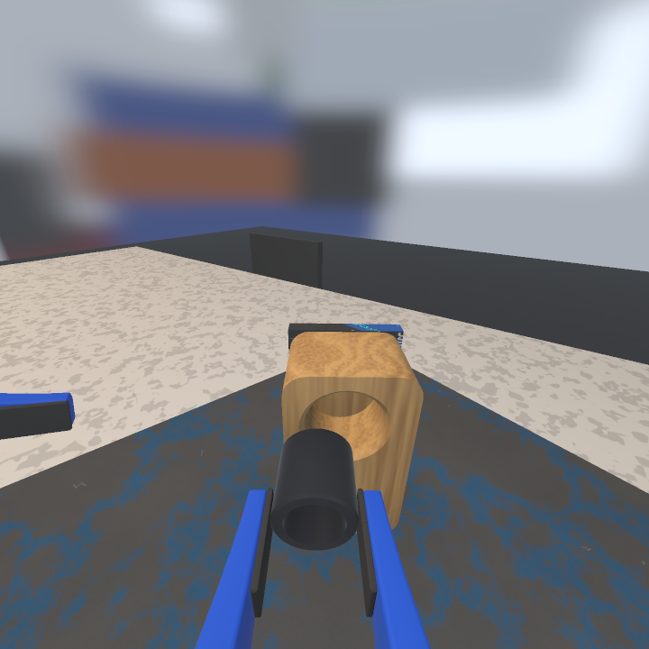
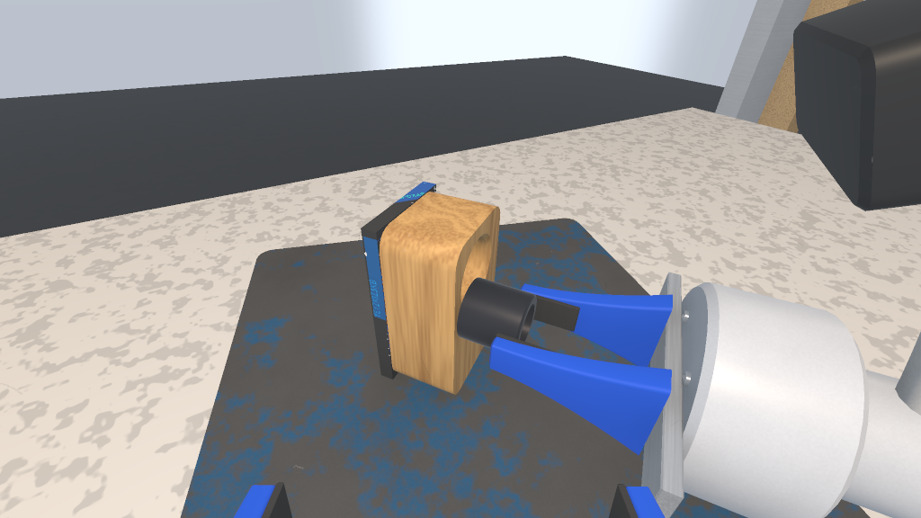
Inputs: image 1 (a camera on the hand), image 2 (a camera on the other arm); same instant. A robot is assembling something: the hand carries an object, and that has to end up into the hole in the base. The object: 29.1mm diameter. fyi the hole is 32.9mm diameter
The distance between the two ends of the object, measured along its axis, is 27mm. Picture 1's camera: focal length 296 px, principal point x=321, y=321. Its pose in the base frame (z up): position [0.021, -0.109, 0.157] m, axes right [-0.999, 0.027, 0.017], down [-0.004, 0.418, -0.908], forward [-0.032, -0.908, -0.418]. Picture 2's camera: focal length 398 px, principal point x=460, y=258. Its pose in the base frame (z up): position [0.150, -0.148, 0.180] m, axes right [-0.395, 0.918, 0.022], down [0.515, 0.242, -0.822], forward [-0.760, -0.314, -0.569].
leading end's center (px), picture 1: x=317, y=455
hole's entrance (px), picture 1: x=345, y=428
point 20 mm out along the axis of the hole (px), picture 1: x=350, y=473
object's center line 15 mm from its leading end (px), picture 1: x=315, y=489
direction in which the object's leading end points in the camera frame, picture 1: [0.01, -0.42, 0.91]
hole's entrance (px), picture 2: x=477, y=271
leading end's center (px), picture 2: x=470, y=307
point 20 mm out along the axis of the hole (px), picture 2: x=517, y=283
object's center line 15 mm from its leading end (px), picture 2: x=500, y=317
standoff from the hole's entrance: 1.9 mm
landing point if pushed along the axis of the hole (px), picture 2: x=466, y=306
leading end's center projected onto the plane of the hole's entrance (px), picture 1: x=317, y=451
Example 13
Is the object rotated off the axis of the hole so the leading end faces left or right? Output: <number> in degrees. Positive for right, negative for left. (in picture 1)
1
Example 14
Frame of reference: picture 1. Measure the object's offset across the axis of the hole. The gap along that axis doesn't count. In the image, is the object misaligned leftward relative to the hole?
Yes
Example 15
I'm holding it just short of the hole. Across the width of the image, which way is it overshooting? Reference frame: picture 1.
To the left.
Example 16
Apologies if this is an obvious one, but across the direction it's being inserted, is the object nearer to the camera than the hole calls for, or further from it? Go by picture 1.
further
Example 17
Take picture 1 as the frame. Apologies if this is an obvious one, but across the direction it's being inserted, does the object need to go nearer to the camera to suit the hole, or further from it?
nearer
